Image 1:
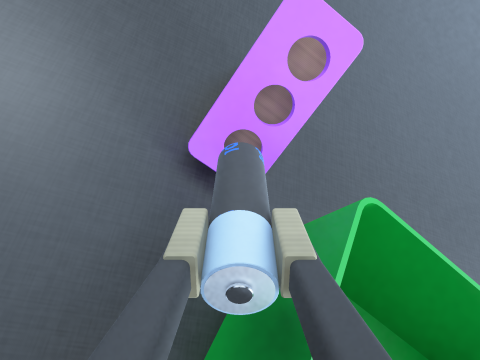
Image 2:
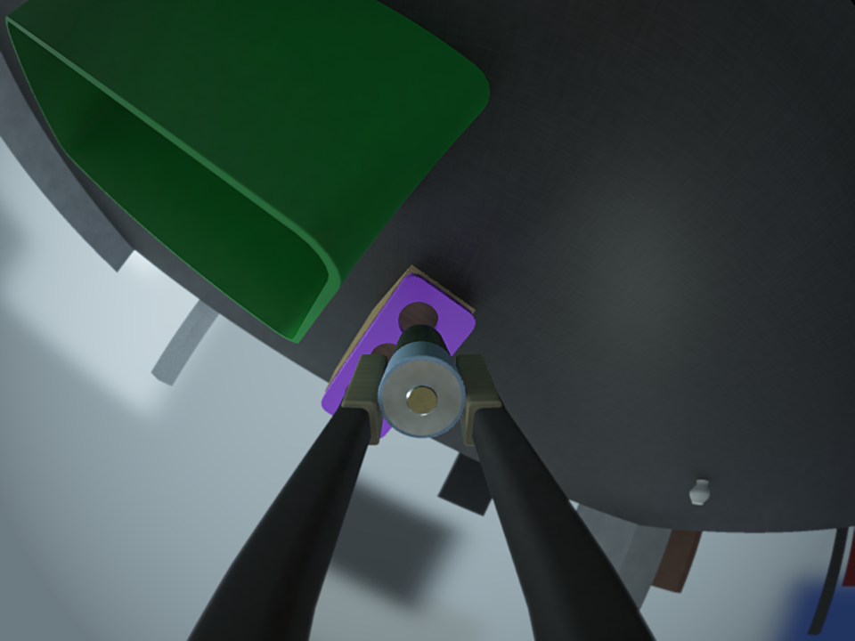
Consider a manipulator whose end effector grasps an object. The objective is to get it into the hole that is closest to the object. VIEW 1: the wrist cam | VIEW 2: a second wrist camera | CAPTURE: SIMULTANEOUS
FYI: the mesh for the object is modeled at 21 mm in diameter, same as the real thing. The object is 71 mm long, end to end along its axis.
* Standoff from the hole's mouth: 32.8 mm

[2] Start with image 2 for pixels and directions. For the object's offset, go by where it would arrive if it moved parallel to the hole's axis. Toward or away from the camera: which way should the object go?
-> Toward the camera

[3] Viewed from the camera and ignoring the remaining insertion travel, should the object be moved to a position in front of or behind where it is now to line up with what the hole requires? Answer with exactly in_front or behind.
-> in_front
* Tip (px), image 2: [420, 347]

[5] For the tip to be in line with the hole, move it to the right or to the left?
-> Left

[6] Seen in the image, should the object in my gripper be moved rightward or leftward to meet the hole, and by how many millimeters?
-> Leftward, 1.3 mm

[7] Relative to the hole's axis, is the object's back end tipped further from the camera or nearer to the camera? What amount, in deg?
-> Nearer, 13 deg

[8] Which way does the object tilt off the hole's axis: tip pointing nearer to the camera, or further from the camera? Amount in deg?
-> Further, 13 deg
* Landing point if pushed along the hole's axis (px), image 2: [420, 323]
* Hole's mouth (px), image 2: [418, 321]
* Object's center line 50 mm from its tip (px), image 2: [421, 377]
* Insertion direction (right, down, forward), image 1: [0.00, -0.33, 0.95]
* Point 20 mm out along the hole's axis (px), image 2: [418, 335]
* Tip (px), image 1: [240, 162]
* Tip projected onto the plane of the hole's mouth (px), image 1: [240, 146]
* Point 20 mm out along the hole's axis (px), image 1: [243, 158]
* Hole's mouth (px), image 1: [242, 148]
